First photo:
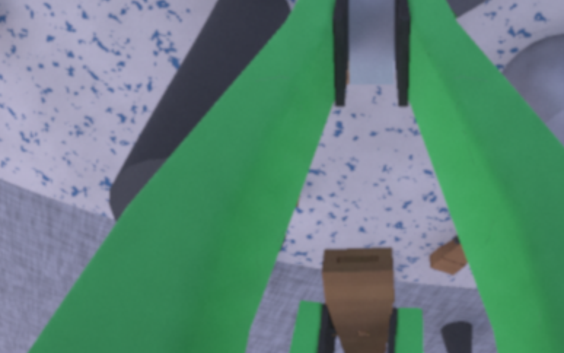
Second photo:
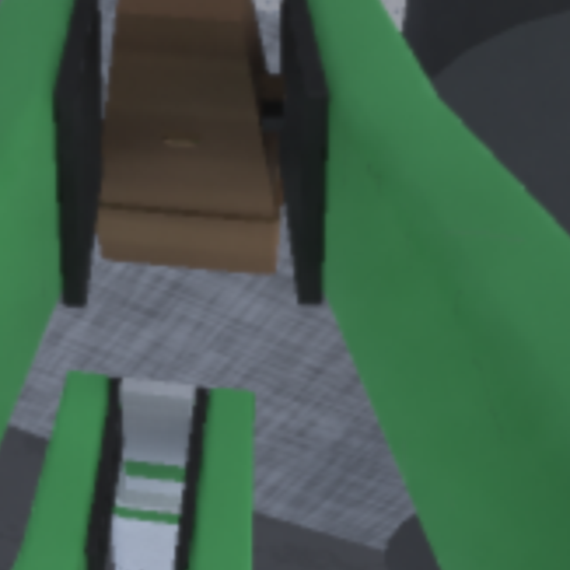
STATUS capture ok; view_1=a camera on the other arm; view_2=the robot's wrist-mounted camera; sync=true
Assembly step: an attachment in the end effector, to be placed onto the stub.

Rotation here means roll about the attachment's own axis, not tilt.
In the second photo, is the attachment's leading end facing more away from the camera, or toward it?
Away
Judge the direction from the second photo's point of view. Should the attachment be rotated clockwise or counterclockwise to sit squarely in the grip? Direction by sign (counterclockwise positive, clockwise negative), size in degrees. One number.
+7
